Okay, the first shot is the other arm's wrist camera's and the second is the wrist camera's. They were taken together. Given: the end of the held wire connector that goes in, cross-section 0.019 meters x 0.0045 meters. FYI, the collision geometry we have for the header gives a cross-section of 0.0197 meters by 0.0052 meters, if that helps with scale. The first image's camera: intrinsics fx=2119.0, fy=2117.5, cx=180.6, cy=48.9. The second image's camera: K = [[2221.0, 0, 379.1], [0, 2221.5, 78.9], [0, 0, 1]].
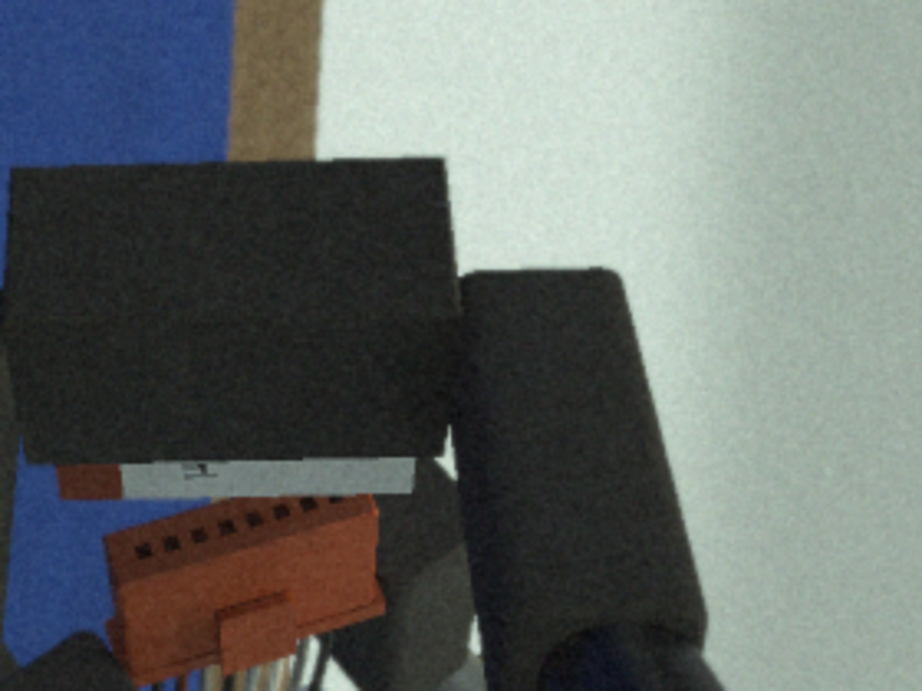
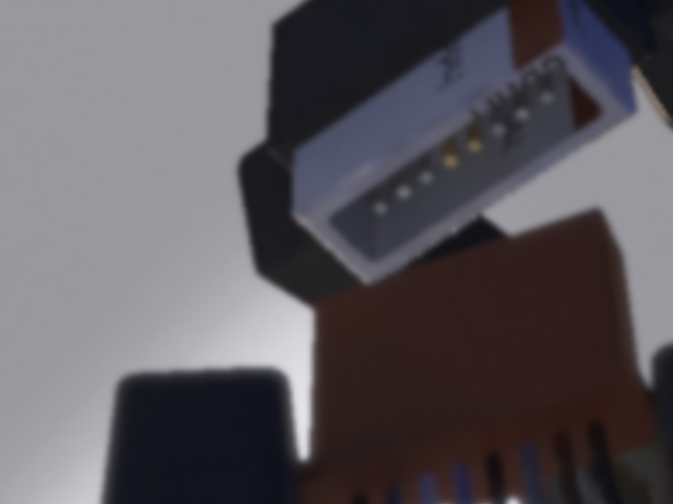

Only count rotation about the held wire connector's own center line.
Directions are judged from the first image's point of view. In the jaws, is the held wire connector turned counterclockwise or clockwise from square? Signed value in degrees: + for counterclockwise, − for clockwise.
-20
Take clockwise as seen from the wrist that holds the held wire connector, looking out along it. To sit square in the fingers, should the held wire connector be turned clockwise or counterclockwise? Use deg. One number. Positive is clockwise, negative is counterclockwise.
+20
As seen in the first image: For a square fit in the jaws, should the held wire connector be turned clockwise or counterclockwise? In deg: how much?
counterclockwise, 20°
